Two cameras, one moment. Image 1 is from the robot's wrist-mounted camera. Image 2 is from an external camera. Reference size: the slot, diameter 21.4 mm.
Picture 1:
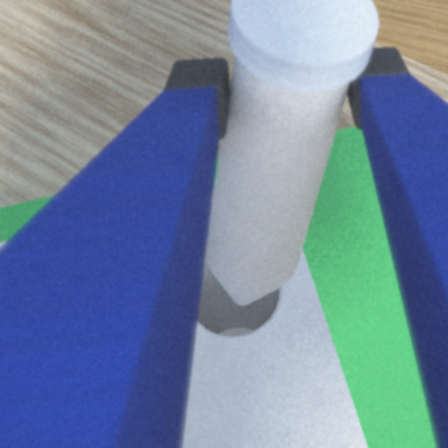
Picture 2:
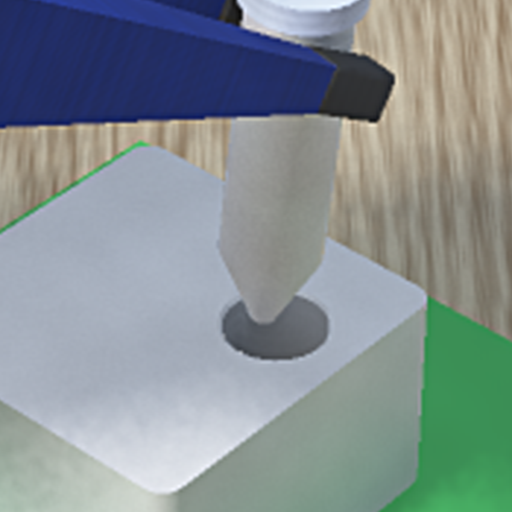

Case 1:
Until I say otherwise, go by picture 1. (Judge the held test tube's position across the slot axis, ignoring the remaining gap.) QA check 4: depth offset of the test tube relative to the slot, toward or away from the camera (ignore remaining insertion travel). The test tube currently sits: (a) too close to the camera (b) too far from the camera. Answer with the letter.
a
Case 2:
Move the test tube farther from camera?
Yes
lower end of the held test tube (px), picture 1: (242, 294)
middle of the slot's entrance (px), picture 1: (234, 289)
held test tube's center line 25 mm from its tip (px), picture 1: (256, 231)
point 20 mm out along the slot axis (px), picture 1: (233, 241)
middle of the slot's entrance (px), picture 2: (275, 323)
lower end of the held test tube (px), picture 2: (263, 314)
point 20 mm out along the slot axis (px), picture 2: (277, 243)
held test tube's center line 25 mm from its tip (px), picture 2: (274, 222)
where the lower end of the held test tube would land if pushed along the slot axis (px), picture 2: (262, 336)
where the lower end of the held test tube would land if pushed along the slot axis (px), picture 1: (243, 307)
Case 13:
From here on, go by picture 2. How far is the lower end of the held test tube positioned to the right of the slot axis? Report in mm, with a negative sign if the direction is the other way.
-3
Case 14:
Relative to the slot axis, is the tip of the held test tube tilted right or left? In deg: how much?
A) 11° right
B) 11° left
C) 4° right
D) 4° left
D
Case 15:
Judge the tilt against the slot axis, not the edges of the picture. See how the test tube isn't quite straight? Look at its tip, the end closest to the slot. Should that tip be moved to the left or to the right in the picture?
Right
